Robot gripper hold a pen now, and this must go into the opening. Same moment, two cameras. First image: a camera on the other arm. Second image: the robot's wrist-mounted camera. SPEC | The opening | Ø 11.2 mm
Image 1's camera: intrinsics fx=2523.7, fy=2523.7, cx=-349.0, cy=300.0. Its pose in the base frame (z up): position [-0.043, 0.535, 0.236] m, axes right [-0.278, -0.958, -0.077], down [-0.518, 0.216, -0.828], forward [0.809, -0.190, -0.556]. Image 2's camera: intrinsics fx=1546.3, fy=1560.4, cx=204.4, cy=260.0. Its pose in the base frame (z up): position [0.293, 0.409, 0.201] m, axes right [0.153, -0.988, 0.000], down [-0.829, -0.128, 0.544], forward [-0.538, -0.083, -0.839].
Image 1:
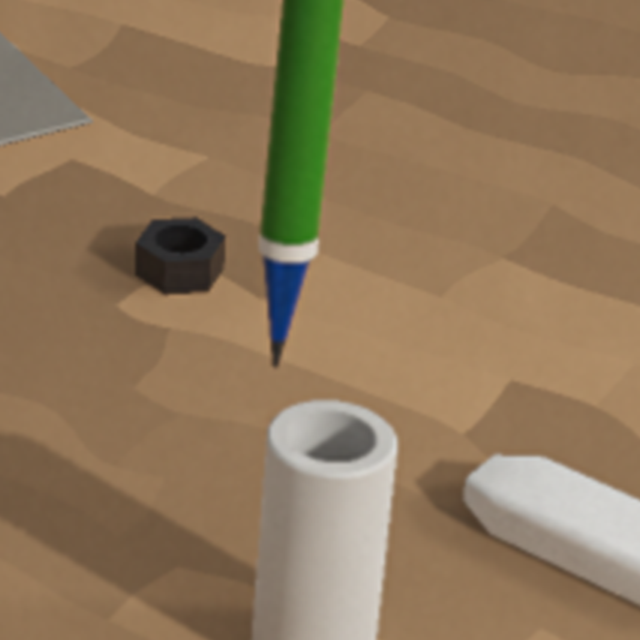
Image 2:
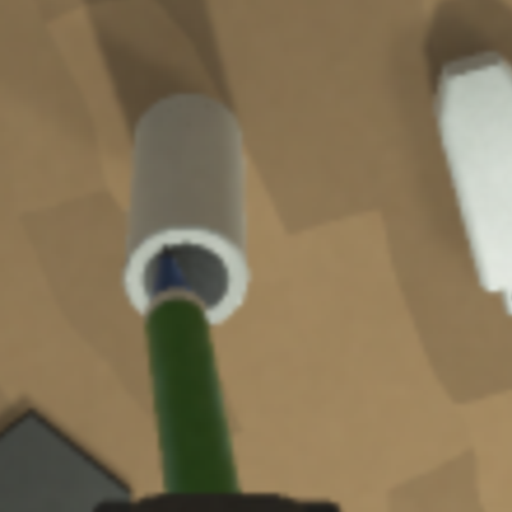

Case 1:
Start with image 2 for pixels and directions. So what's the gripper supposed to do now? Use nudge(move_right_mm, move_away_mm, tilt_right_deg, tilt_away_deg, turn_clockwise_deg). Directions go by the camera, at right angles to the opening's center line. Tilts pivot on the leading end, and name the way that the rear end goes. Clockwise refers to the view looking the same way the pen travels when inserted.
nudge(2.8, 8.9, -5, 5, 0)
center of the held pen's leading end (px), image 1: (275, 366)
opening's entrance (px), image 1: (331, 436)
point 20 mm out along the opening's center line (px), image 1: (343, 306)
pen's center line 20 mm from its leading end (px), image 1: (289, 225)
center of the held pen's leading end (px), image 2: (164, 246)
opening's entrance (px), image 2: (185, 280)
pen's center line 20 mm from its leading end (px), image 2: (177, 332)
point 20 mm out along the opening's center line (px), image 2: (184, 375)
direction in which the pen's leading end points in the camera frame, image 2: [-0.10, -0.47, 0.88]
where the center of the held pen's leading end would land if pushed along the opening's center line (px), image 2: (165, 219)
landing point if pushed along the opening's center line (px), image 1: (272, 406)
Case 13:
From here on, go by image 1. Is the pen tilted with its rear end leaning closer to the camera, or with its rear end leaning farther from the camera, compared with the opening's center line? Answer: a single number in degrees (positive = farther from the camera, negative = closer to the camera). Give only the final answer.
7
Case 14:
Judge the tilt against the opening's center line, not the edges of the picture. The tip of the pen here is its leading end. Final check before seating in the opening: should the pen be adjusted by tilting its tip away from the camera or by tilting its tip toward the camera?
It should be adjusted by tilting its tip 7° away from the camera.
